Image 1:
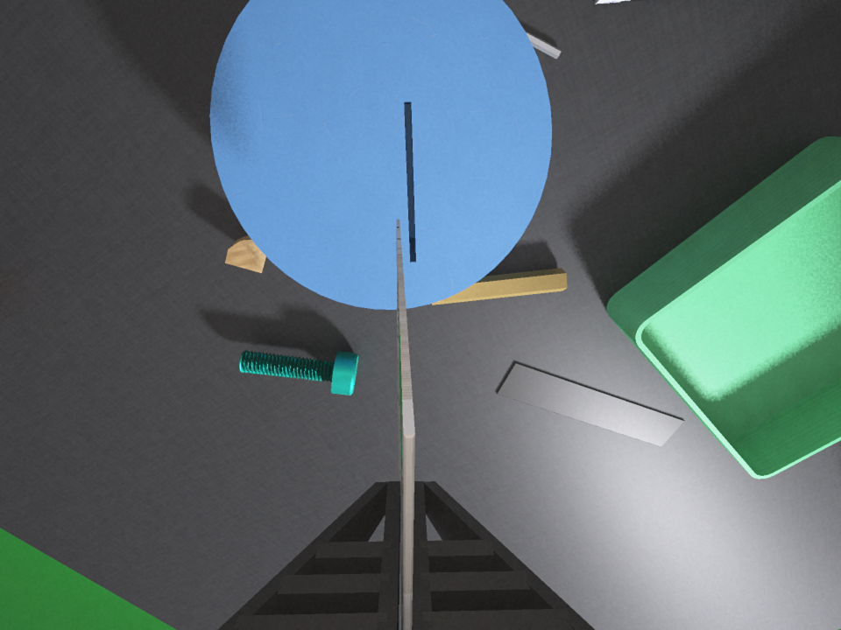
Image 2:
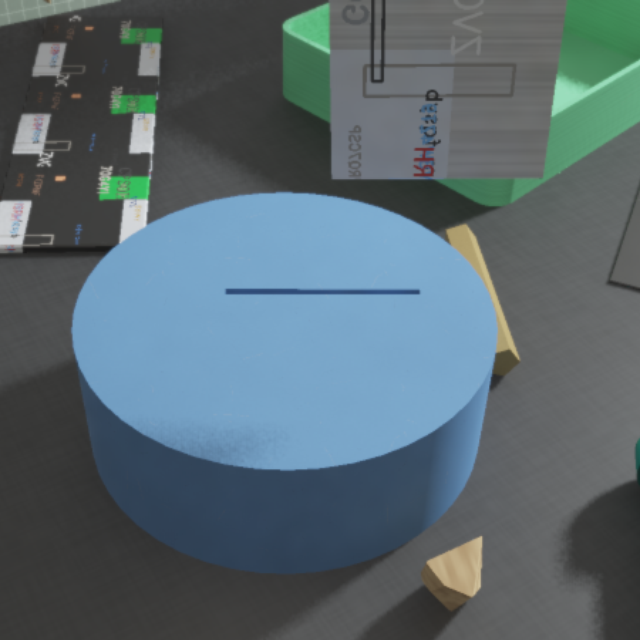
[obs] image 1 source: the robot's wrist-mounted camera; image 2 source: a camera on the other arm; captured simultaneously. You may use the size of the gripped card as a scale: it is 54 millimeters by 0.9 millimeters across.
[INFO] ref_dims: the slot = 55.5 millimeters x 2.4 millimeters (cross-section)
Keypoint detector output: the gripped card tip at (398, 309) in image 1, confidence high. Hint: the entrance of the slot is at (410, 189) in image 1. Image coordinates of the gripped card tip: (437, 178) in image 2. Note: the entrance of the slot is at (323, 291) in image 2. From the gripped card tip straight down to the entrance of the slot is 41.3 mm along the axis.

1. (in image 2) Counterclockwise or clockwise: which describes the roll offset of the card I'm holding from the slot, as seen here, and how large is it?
Clockwise, 3°.
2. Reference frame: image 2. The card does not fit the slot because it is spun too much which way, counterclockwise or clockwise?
clockwise
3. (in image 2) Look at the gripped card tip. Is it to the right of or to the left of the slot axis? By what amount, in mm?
28 mm right
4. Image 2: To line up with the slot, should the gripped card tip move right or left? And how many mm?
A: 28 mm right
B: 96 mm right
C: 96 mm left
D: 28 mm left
D
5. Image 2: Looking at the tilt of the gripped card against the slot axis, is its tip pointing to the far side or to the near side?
Near side
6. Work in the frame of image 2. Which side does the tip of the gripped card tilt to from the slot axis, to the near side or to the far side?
Near side
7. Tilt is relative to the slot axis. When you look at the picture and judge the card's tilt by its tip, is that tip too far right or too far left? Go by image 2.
The tip is too far right.
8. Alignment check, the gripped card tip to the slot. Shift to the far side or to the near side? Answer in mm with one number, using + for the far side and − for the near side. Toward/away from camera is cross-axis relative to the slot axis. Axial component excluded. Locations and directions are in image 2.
2
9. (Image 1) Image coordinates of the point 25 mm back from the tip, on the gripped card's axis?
(399, 350)
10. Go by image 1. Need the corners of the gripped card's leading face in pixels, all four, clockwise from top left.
(396, 223), (399, 224), (400, 381), (397, 381)
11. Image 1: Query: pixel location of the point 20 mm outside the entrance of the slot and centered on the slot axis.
(411, 199)
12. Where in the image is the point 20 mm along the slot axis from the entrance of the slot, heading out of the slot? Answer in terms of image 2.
(325, 234)
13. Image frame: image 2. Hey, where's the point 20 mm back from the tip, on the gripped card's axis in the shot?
(441, 106)
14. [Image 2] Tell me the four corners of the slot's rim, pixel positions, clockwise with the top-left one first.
(225, 288), (419, 289), (420, 294), (224, 294)
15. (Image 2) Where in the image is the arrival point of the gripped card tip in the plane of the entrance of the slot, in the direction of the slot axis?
(422, 303)
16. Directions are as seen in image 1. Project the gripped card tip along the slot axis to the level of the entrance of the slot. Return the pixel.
(400, 263)
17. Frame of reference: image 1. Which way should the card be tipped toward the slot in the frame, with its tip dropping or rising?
rising
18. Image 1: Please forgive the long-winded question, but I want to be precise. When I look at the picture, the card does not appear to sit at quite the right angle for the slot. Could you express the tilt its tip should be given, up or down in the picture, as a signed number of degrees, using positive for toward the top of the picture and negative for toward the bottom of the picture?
+3°
